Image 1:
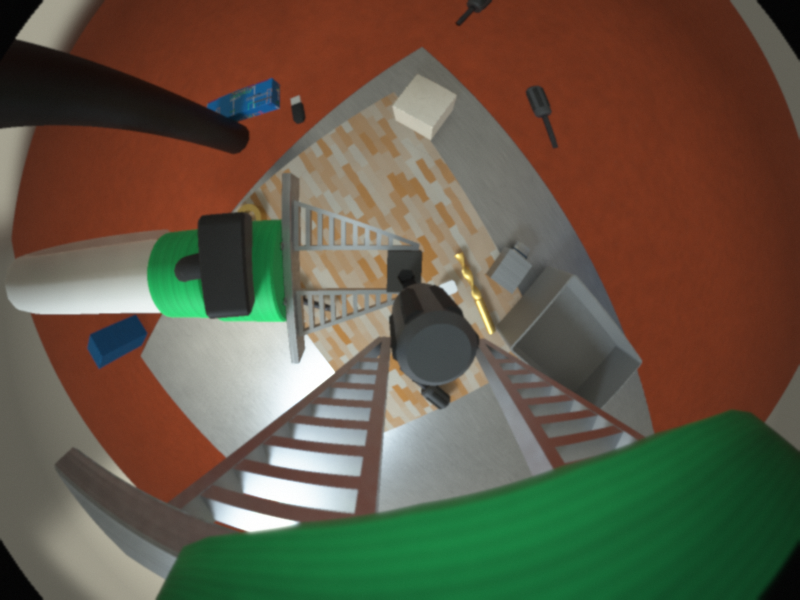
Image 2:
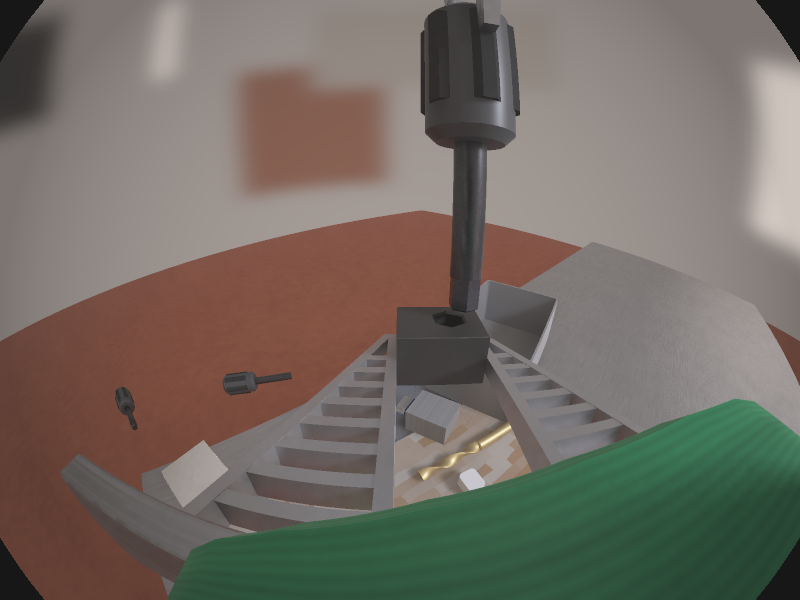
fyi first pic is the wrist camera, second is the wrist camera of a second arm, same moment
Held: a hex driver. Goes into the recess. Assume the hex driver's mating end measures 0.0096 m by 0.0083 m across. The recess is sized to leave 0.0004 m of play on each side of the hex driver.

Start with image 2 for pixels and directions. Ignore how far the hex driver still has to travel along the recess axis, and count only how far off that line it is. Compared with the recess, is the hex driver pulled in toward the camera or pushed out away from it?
Pushed out
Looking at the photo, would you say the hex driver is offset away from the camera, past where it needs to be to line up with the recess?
Yes
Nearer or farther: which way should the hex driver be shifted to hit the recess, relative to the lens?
Nearer
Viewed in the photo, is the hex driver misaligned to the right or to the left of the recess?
Right
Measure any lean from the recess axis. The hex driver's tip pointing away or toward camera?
toward
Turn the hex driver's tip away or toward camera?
away
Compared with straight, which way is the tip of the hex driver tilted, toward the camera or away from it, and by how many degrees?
Toward the camera, 2°
